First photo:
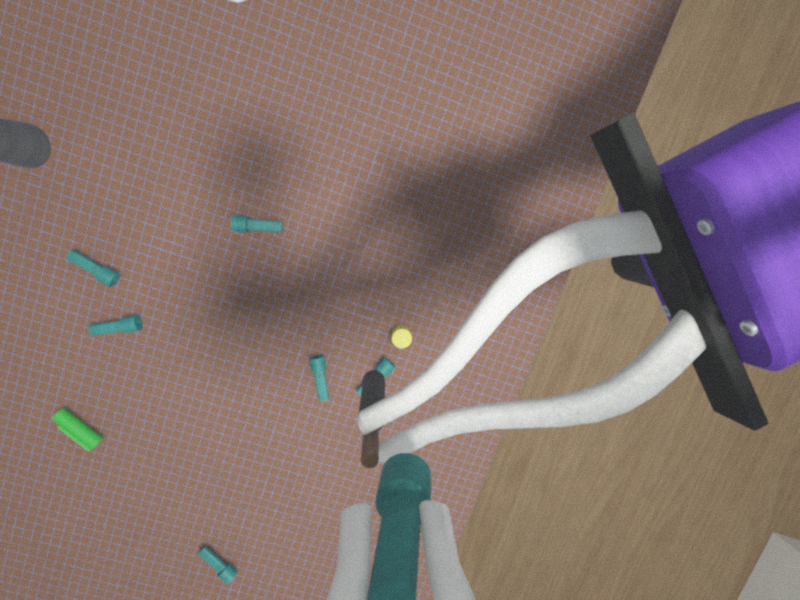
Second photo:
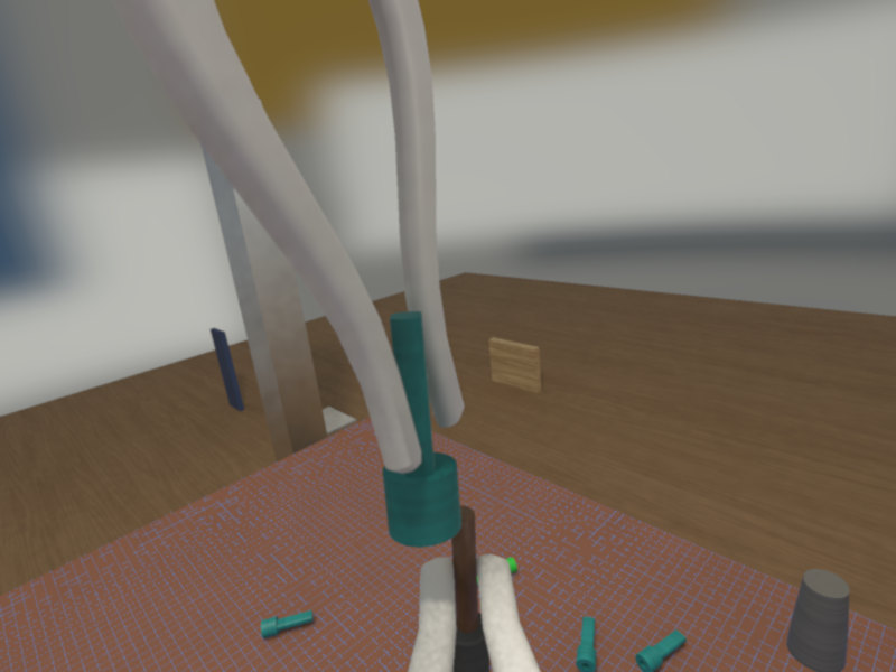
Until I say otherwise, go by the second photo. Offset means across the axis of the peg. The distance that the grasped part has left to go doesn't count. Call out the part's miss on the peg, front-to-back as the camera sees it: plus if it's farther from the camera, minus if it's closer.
-8.2 mm
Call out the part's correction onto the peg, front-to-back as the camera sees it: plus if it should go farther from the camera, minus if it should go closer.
+8.2 mm
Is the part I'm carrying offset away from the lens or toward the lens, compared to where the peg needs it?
It's offset toward the lens.
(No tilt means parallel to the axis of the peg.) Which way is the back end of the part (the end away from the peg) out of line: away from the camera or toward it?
Away from the camera
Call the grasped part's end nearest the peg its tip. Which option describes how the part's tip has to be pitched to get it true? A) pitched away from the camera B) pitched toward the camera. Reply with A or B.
A
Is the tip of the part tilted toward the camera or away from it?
toward
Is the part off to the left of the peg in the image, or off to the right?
It's off to the left.
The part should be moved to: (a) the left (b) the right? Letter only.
b
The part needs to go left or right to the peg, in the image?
Right
